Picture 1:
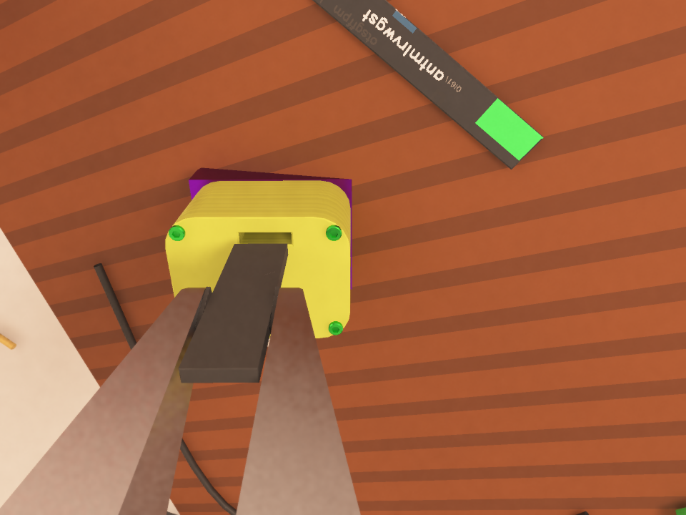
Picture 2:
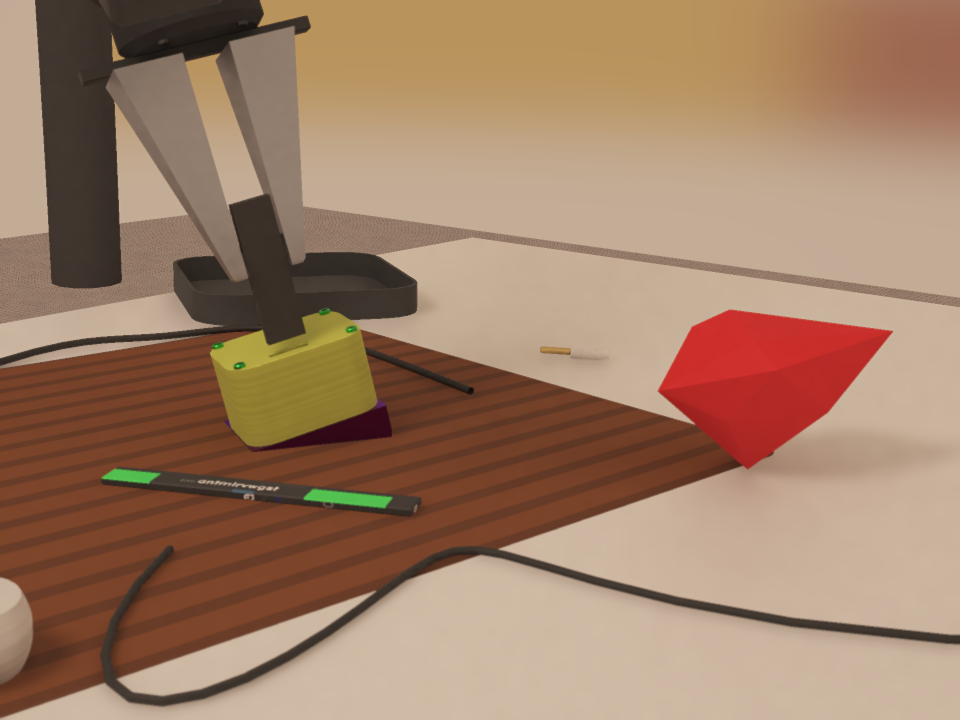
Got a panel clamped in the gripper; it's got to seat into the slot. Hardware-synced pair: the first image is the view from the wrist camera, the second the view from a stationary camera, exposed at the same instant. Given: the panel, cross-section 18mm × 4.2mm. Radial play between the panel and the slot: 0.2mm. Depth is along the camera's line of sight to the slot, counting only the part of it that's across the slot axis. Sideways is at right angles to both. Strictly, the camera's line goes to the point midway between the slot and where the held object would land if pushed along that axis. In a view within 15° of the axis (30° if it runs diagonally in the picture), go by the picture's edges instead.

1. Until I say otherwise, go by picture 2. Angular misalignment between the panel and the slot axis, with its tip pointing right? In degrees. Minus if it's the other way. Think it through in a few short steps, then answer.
Tip at (286, 338)
50 mm back along its center line: (258, 233)
If it were straight, that would be at (259, 233)
The difference has a component of 1.0 px left
At about 2.29 px/mm, that's 1.0 / 2.29 = 0.4 mm
Its tail end leans asin(0.4 / 50) = 0° that way
Answer: 0

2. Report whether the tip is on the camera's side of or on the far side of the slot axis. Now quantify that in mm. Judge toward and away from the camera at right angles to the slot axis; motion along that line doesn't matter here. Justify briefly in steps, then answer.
Picture 2: tip at (286, 338), slot at (288, 349)
Picture 1: tip at (261, 248), slot at (265, 239)
Let g be the gap along the axis, d the offset away from picture 2's camera, and s the offset to the right in picture 2
s ≈ 0.3 mm
In picture 2 it looks 5.0 mm out along the axis: 0.95 g + 0.3 d = 5.0
In picture 1 it looks 3.5 mm out along the axis: 0.45 g + 0.88 d + 0.14 s = 3.5
Solving: g = 4.8 mm, d = 1.5 mm
Answer: 1.5 mm to the far side

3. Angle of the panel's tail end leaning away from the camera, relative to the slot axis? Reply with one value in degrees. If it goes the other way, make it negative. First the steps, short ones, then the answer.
If it were straight, the panel would be seen about 73° from end-on
It's seen about 73° from end-on
Its tail end leans 73 - 73 = 0°
Answer: 0

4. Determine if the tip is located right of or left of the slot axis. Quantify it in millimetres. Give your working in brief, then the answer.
Tip at (286, 338), slot at (288, 349)
Gap along the axis ≈ 4.8 mm
Pushed straight in, it lands at (288, 348)
Its miss has a component of 0.6 px right
Scale that way ≈ 2.22 px/mm
Offset = 0.6 / 2.22 = 0.3 mm
Answer: 0.3 mm right

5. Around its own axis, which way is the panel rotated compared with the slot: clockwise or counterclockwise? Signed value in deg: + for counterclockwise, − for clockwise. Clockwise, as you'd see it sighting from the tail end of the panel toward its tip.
0

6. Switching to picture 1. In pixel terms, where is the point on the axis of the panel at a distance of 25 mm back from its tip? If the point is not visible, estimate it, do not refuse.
(249, 285)

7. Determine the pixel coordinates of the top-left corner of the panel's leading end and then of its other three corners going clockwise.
(234, 243), (287, 243), (288, 254), (235, 254)

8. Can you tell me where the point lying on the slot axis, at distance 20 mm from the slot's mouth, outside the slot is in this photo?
(255, 266)

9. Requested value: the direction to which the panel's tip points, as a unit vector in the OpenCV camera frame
[0.01, -0.45, 0.89]

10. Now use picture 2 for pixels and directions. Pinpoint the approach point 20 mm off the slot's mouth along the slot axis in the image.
(277, 308)

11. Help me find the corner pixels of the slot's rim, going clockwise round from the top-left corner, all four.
(268, 354), (305, 342), (308, 344), (270, 356)

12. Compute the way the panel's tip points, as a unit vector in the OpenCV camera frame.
[0.20, 0.92, 0.34]

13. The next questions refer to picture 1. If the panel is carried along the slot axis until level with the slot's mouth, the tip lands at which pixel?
(263, 242)
